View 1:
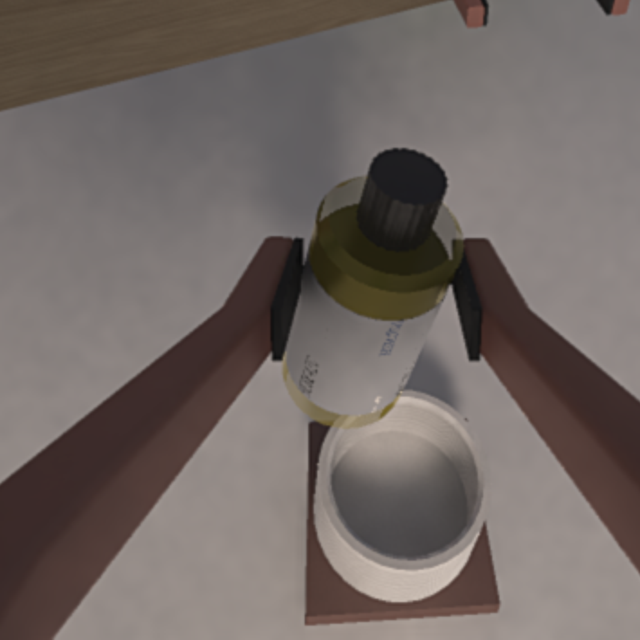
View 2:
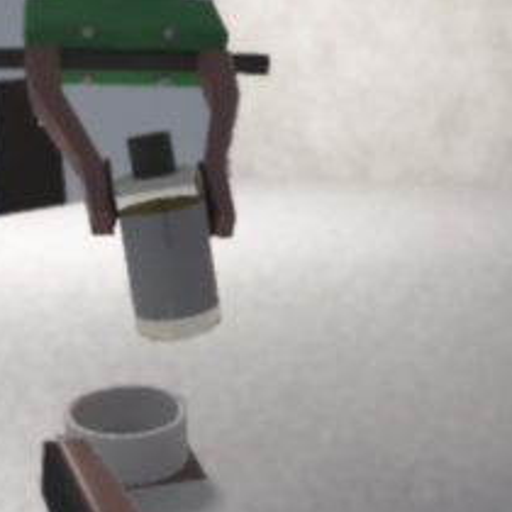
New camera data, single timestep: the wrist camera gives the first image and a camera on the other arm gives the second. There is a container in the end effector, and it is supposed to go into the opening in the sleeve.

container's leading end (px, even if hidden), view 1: (342, 371)
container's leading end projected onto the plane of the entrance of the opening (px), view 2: (181, 412)
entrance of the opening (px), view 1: (405, 470)
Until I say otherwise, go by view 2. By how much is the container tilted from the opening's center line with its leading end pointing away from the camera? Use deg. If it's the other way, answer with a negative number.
-1
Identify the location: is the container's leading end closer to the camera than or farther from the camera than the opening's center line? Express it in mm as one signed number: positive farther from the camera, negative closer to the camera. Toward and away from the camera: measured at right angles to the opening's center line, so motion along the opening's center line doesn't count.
-4.4
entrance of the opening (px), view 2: (125, 409)
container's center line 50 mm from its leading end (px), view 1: (392, 225)
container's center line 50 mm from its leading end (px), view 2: (155, 176)
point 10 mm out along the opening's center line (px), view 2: (124, 382)
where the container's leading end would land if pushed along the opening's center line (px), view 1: (333, 440)
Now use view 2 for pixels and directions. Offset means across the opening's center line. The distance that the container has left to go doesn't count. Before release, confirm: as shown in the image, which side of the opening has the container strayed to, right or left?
Right
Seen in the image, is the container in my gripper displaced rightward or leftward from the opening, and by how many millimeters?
Rightward, 18.9 mm
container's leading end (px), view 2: (179, 328)
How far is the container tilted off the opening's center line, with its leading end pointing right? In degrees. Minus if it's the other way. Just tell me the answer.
+6
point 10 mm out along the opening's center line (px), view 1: (411, 449)
